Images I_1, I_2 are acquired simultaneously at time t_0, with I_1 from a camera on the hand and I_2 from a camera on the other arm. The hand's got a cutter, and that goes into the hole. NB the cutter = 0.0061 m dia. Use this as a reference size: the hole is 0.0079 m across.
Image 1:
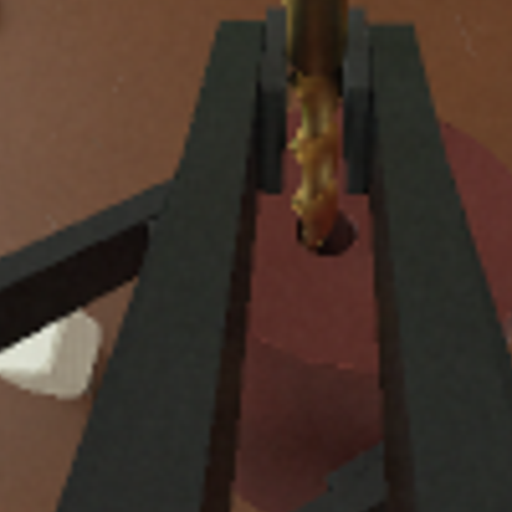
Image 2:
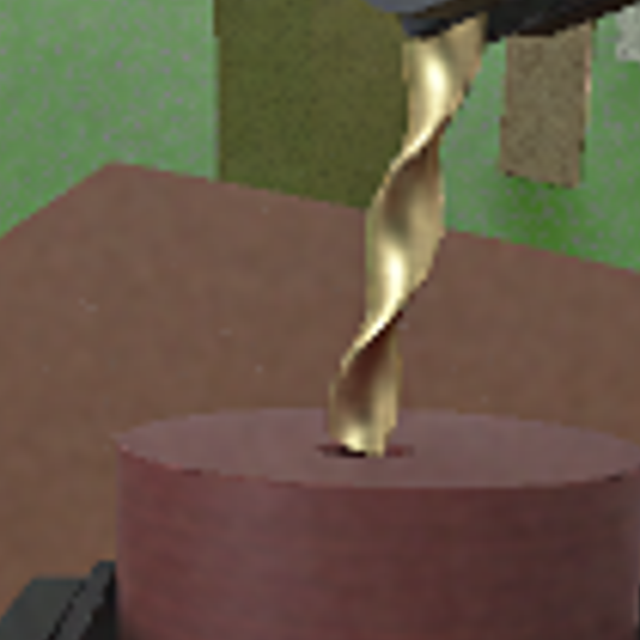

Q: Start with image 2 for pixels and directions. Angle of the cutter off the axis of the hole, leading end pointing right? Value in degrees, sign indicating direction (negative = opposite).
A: -10.7
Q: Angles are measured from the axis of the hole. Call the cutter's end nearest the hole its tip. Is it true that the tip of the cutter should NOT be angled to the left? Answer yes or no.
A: yes
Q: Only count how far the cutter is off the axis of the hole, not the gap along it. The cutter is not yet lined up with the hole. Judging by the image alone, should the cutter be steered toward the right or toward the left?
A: Toward the right
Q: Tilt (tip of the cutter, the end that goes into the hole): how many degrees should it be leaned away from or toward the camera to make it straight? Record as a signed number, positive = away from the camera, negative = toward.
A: -10.6°
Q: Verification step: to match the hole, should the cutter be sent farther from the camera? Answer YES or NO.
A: YES
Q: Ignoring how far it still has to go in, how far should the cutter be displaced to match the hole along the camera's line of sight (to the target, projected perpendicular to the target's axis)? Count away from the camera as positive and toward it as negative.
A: +2 mm
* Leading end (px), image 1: (313, 228)
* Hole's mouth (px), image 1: (326, 231)
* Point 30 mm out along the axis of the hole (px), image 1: (342, 70)
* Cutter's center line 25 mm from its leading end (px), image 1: (314, 140)
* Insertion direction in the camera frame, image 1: [-0.05, 0.79, 0.62]
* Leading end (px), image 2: (354, 441)
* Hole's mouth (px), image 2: (364, 449)
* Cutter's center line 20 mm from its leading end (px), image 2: (407, 209)
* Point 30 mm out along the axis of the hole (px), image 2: (374, 92)
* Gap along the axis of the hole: 1 mm
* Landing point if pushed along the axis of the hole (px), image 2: (354, 452)
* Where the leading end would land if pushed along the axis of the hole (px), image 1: (313, 232)
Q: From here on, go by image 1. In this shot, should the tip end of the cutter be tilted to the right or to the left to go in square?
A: It should be tilted to the left.
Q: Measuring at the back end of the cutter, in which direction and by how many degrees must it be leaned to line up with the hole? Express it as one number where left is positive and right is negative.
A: -1.5°
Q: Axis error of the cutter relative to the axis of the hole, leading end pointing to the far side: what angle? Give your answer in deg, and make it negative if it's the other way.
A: 14.9
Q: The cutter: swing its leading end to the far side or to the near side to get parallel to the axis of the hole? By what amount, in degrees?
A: Near side, 14.9°
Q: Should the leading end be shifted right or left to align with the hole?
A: Right
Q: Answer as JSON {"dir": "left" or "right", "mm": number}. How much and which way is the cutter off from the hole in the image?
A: {"dir": "left", "mm": 2}
